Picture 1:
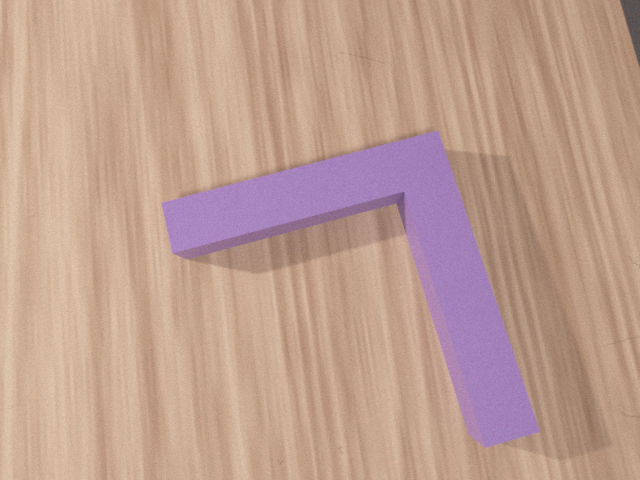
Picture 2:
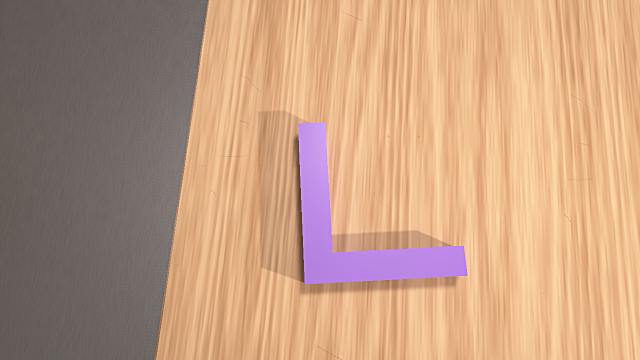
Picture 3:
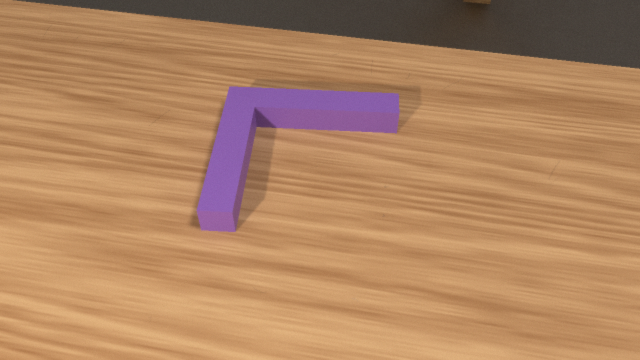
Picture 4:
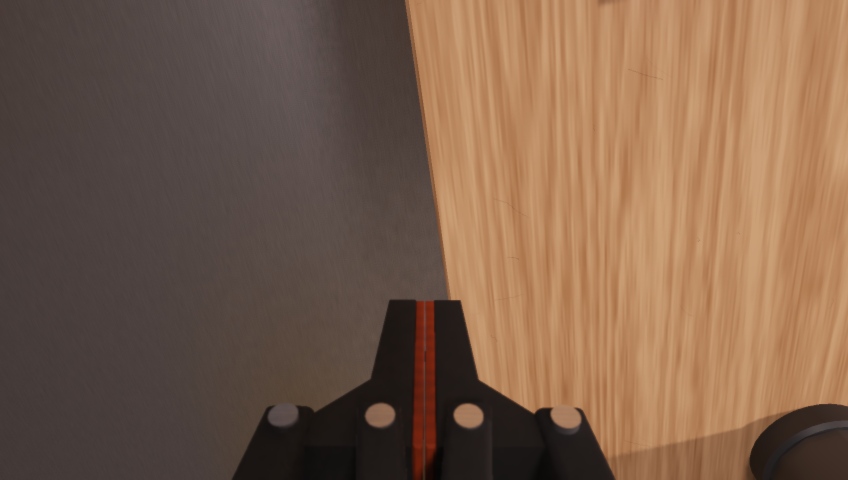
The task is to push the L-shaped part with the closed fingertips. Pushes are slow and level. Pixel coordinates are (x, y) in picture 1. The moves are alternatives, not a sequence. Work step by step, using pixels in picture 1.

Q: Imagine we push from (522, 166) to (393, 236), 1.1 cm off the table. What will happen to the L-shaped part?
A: Center of mass: (377, 246)
The line of the push goes through the center of mass.
That leaves almost no lever to turn it.
Answer: It slides along with almost no turn.

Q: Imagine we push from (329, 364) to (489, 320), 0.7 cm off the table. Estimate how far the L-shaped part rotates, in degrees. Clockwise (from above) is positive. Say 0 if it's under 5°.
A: Center of mass: (377, 246)
Looking along the push, its line passes 4.0 cm right of the center of mass.
Pushing on the right turns it counterclockwise.
Answer: -23

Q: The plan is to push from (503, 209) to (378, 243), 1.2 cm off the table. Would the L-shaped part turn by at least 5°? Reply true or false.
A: Center of mass: (377, 246)
Looking along the push, its line passes 0.1 cm right of the center of mass.
That leaves almost no lever to turn it.
Answer: false

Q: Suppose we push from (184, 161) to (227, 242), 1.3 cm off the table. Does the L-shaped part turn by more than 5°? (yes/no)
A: Center of mass: (377, 246)
Looking along the push, its line passes 5.2 cm right of the center of mass.
Pushing on the right turns it counterclockwise.
Answer: yes

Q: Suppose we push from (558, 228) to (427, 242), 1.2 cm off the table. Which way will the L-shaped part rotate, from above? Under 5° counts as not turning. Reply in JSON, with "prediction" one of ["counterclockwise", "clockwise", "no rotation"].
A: Center of mass: (377, 246)
Looking along the push, its line passes 0.1 cm left of the center of mass.
That leaves almost no lever to turn it.
Answer: {"prediction": "no rotation"}
